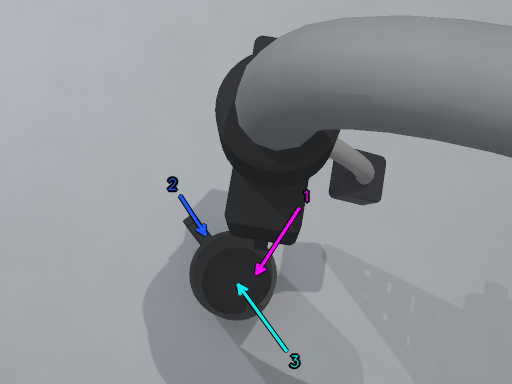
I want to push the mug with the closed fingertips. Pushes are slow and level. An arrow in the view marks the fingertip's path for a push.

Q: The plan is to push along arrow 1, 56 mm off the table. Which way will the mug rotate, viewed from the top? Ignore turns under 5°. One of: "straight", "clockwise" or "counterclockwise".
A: clockwise

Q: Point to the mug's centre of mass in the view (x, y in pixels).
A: (230, 273)
